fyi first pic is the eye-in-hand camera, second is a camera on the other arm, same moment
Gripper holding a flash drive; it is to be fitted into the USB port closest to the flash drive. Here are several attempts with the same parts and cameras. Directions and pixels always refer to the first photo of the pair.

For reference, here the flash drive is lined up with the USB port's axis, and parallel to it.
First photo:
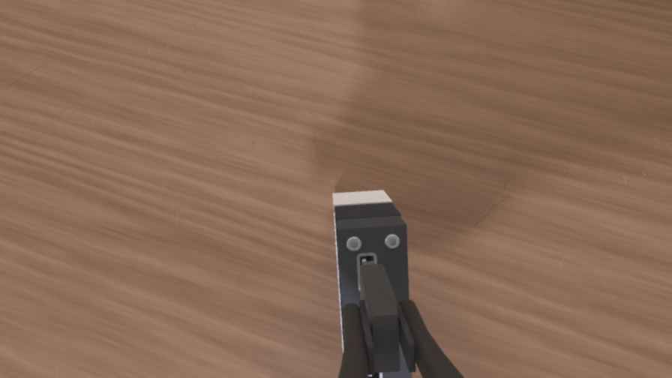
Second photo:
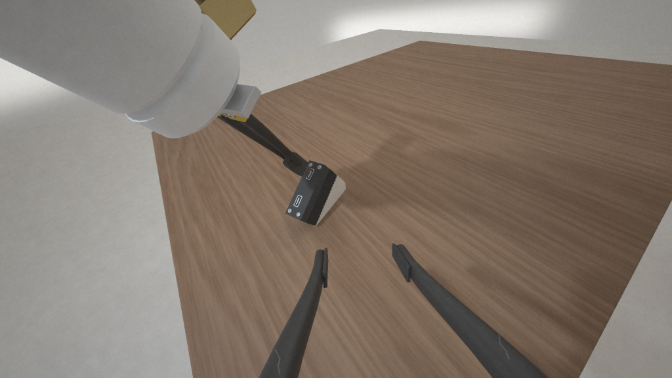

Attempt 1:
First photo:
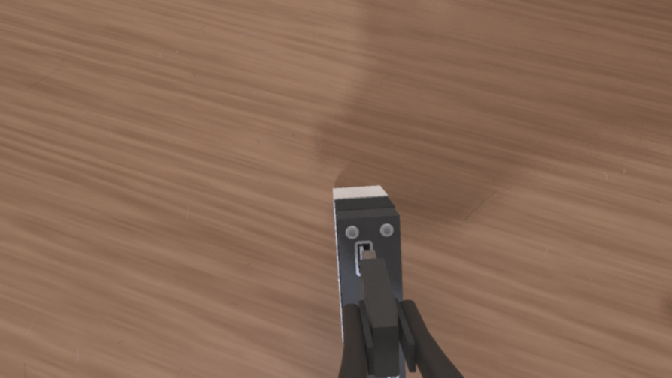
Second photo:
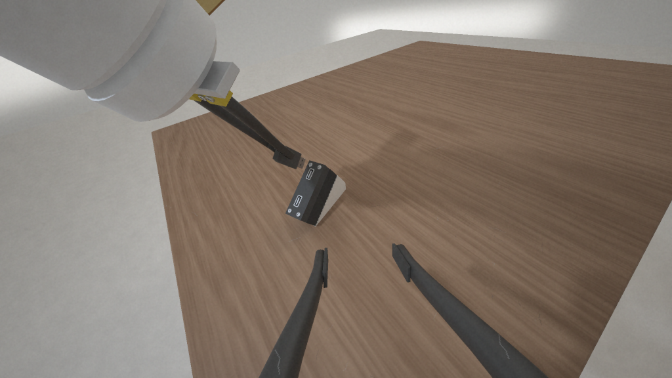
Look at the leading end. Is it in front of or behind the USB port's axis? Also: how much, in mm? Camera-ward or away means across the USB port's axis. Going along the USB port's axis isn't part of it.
In front, 4.9 mm
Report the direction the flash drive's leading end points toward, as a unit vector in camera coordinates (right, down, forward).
[-0.02, -0.32, 0.95]
